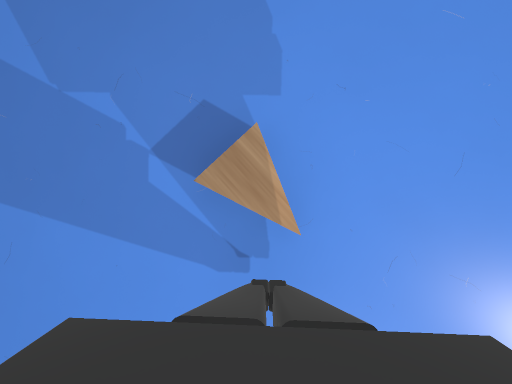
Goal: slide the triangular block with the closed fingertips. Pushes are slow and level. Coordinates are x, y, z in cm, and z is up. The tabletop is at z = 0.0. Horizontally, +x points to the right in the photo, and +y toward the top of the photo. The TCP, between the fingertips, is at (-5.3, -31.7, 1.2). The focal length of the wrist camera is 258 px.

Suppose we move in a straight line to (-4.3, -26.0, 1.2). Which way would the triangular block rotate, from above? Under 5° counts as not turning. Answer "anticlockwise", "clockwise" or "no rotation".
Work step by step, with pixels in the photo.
The push goes from (268, 288) to (287, 185).
In the photo, it goes mostly up.
The center of mass is at (251, 179).
The push's line passes right of the center of mass.
Pushing up, right of the center of mass, turns it counterclockwise.
Answer: anticlockwise
